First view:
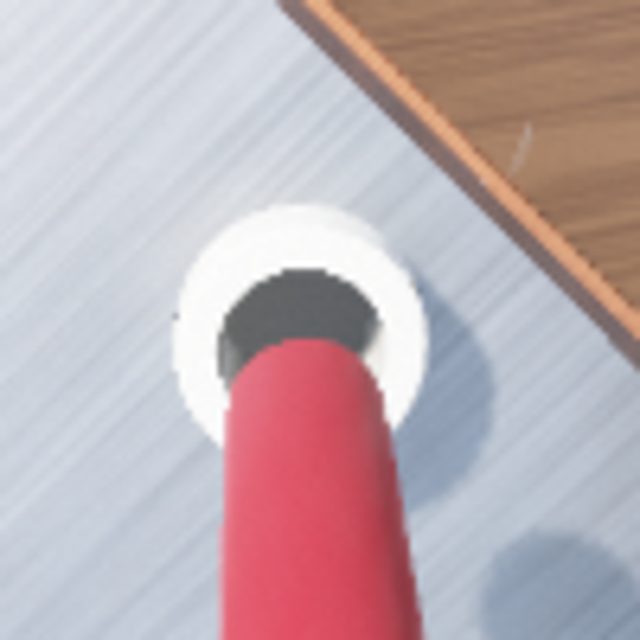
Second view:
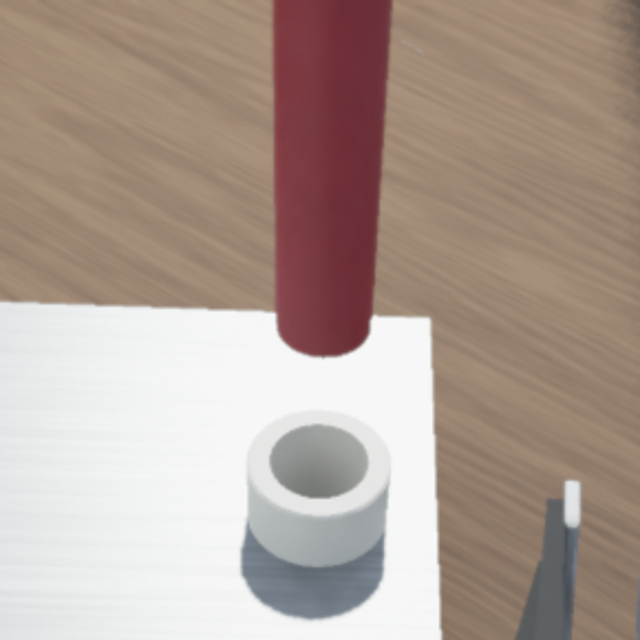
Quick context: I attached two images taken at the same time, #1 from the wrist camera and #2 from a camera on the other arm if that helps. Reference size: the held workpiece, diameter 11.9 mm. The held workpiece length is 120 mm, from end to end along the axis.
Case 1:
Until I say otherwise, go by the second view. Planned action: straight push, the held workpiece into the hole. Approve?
Yes. It's lined up and straight, so guide it straight in.
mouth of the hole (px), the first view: [301, 351]
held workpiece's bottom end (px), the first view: [305, 418]
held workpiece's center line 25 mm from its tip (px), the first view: [311, 499]
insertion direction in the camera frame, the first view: [0.14, -0.33, 0.93]
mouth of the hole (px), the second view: [319, 460]
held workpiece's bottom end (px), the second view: [323, 325]
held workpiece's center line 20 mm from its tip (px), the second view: [327, 192]
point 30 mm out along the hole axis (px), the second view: [324, 294]
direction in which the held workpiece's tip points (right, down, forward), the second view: [-0.04, 0.63, 0.78]
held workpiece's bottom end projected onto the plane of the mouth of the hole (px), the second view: [319, 459]
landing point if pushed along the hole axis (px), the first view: [298, 349]
